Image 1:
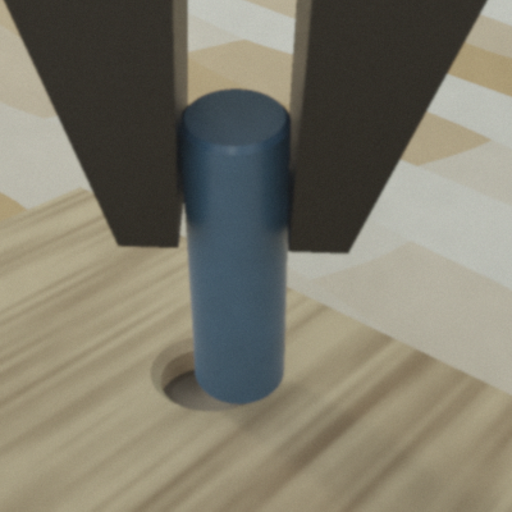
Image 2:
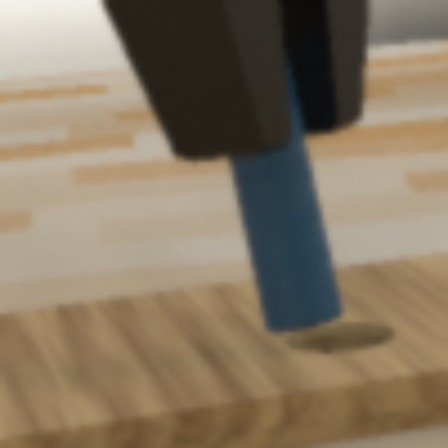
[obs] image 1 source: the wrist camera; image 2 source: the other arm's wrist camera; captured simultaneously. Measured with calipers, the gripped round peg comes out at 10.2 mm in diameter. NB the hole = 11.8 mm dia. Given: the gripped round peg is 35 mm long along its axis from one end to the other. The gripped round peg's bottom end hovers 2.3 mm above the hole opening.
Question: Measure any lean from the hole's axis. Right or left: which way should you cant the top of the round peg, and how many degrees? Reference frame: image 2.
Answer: Right, 8 degrees
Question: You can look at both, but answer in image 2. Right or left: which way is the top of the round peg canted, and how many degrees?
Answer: Left, 8 degrees
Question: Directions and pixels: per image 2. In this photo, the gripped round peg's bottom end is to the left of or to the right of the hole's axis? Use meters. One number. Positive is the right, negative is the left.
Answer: -0.0042
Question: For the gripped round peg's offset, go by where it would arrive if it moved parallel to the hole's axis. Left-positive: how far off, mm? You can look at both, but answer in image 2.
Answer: 4.2 mm
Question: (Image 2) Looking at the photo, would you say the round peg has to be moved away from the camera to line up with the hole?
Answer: Yes
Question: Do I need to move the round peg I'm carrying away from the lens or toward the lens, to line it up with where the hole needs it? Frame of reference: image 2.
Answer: I need to move it away from the lens.
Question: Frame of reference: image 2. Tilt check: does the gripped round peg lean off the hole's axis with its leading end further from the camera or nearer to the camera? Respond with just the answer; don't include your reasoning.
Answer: nearer
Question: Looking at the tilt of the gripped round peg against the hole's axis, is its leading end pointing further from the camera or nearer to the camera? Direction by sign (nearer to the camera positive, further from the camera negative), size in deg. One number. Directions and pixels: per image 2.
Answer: 9
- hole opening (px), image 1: [210, 371]
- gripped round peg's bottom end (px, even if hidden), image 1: [239, 371]
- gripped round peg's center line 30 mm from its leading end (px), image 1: [235, 162]
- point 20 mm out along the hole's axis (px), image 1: [212, 224]
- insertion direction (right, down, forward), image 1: [-0.04, 0.88, 0.48]
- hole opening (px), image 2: [340, 337]
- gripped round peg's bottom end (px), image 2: [305, 324]
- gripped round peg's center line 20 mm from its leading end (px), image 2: [271, 170]
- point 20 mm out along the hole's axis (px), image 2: [328, 183]
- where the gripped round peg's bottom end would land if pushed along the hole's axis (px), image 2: [307, 342]
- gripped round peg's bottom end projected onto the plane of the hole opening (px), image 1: [239, 387]
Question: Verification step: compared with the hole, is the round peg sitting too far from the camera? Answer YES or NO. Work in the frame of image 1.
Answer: NO
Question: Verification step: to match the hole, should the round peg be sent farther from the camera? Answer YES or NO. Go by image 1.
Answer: YES
